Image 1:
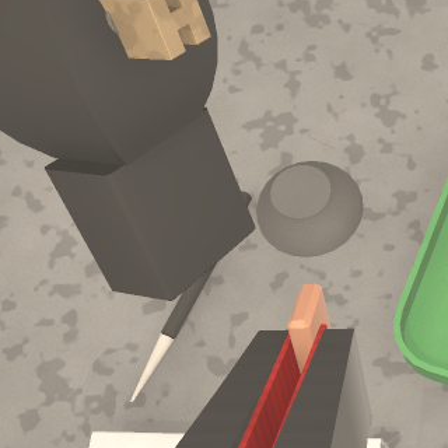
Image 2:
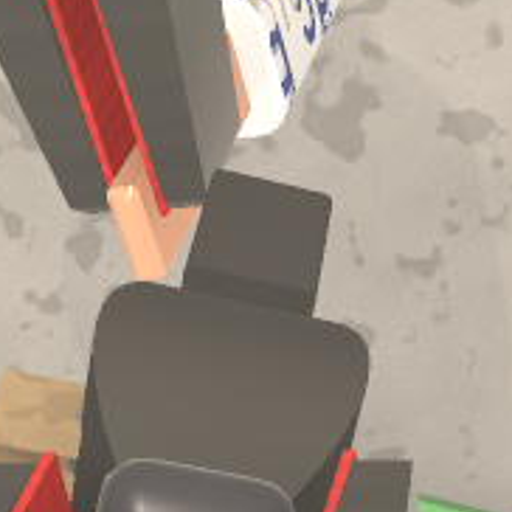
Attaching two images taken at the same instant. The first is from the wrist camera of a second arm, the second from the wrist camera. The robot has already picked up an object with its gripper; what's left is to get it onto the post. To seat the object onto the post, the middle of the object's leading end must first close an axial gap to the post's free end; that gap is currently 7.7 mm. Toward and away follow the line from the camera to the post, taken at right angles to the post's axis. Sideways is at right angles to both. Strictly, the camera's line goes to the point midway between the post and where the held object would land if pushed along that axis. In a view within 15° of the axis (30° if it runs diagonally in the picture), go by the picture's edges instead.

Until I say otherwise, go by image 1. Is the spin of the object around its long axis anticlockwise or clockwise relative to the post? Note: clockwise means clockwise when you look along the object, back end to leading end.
Clockwise
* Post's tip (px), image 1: [303, 301]
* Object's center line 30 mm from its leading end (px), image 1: [78, 31]
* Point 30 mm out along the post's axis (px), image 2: [31, 421]
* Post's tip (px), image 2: [134, 238]

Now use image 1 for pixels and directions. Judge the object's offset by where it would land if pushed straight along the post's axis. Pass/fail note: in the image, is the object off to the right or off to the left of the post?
Off to the left

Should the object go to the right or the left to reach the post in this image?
The right

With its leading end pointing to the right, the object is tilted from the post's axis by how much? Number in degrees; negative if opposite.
6
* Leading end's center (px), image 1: [187, 259]
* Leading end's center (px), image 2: [257, 263]
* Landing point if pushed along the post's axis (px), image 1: [203, 306]
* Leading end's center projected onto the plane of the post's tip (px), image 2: [275, 222]
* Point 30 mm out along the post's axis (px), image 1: [249, 91]
